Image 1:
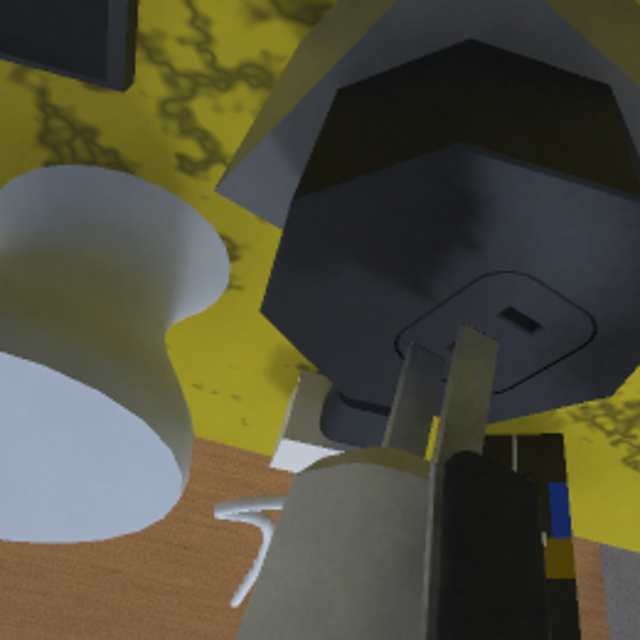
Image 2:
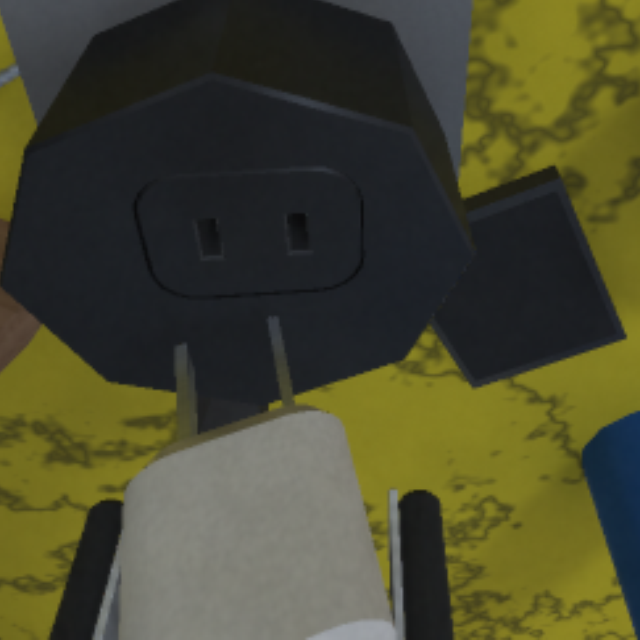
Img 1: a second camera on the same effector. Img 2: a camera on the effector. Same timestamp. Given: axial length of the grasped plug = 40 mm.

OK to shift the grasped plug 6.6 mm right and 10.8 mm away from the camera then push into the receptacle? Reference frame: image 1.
Not yet. Tilt the grasped plug's tail end 8 degrees right and 10 degrees towards the camera, pivoting on its leading end. Twist it 2 degrees clockwise, as seen from its tail end. Then make that move, and slide it straight in.
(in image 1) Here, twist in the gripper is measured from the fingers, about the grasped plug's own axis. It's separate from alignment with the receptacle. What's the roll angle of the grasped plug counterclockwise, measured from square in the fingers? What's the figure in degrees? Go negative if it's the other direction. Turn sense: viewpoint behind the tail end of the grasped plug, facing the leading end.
+2
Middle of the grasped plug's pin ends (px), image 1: [452, 341]
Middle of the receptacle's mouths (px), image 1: [494, 338]
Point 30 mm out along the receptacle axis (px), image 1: [492, 560]
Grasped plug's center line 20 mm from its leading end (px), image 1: [417, 505]
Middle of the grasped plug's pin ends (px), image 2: [230, 342]
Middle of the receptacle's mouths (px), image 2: [253, 237]
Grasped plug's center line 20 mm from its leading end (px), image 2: [248, 498]
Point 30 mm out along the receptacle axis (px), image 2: [226, 471]
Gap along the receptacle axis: 7.8 mm
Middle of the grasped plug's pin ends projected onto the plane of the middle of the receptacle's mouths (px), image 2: [236, 294]
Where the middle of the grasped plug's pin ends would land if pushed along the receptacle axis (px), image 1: [455, 296]
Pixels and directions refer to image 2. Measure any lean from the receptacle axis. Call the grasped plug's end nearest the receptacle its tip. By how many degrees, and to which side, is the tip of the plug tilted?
13° to the left
